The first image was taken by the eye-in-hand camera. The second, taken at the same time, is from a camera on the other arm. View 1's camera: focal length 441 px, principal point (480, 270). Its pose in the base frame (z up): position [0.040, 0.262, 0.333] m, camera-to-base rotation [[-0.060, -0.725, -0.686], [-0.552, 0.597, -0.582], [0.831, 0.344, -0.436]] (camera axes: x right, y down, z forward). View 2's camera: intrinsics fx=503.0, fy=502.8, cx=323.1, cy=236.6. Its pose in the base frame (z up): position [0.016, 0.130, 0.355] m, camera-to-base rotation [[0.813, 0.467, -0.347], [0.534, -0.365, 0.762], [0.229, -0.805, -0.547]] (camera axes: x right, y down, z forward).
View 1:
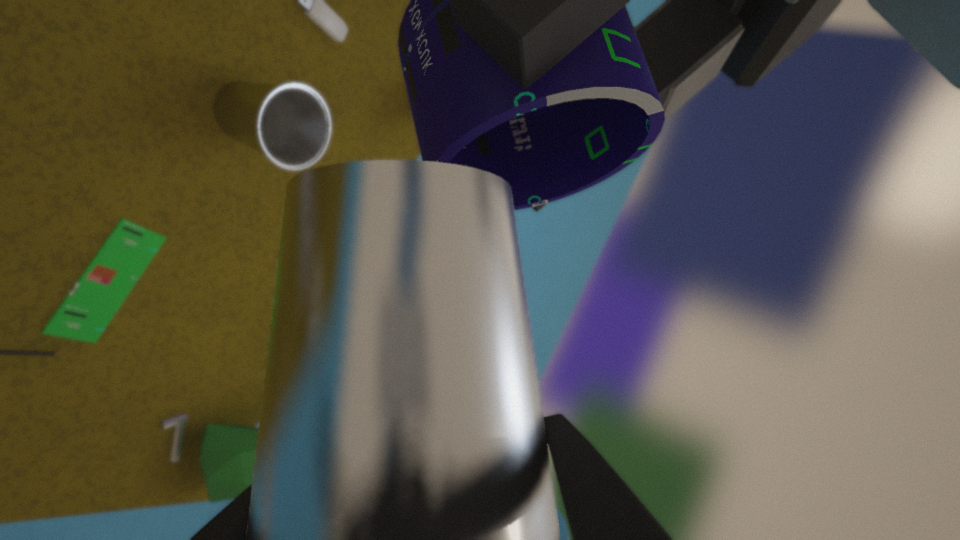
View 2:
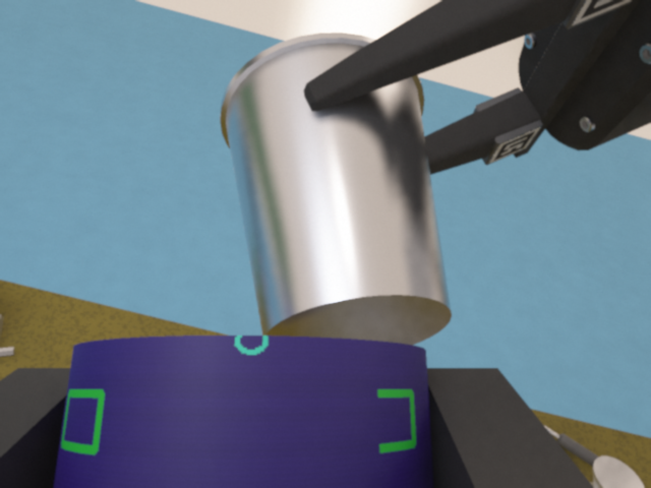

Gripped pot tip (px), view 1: (403, 194)
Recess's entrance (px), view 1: (543, 164)
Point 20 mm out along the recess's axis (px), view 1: (566, 245)
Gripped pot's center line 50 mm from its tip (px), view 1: (408, 460)
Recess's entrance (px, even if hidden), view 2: (256, 352)
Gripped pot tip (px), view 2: (357, 333)
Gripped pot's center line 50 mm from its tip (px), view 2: (328, 156)
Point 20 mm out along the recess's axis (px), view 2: (261, 235)
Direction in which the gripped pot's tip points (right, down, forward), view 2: [0.12, 0.86, -0.49]
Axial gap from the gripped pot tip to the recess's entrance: 6.2 mm
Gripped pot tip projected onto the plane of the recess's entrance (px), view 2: (358, 361)
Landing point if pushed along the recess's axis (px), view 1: (397, 165)
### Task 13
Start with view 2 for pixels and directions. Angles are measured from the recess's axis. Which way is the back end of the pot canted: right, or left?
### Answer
It's canted left.
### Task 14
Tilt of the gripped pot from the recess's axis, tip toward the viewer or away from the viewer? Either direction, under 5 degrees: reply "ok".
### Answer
Toward
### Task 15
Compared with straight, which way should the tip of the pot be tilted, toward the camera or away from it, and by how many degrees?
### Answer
Away from the camera, 13°
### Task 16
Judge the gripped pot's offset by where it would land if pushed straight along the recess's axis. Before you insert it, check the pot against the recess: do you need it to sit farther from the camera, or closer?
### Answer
Closer
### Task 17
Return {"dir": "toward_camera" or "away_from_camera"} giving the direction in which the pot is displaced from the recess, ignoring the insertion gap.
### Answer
{"dir": "away_from_camera"}
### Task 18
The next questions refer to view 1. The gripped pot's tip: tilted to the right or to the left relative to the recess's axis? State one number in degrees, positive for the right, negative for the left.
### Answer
12
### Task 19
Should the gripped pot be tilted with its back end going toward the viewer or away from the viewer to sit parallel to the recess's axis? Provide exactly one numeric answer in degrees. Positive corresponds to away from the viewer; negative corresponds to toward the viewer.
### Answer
-8
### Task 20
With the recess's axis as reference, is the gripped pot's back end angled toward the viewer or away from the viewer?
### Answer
Away
